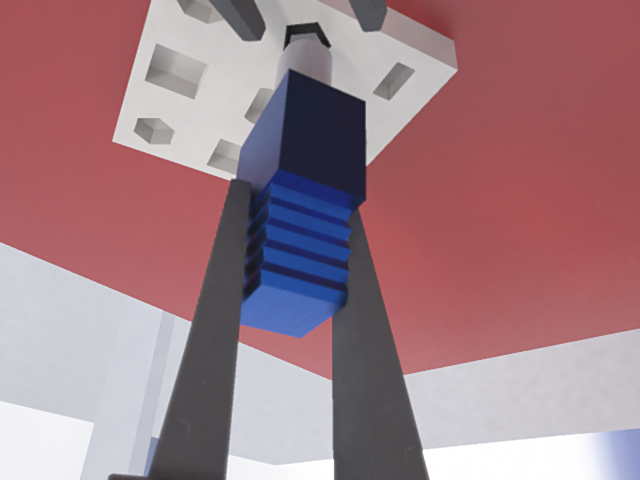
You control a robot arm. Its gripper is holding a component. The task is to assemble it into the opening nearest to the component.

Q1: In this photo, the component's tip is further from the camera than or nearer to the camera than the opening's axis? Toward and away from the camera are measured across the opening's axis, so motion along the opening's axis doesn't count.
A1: Further

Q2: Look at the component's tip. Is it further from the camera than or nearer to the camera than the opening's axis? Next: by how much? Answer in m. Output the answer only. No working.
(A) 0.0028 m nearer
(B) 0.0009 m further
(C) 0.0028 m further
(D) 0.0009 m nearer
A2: B

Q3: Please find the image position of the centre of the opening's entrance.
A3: (305,41)

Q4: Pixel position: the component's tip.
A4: (306,47)

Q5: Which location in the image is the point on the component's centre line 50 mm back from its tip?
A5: (296,161)

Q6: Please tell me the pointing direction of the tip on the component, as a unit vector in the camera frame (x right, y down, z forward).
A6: [0.05, -0.84, 0.53]

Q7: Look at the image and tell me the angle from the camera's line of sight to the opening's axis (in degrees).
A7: 38°

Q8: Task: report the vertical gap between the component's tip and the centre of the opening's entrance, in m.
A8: 0.0016 m

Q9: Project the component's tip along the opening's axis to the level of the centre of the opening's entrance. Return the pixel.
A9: (306,44)

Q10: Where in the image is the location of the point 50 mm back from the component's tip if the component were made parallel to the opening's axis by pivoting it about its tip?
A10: (296,161)
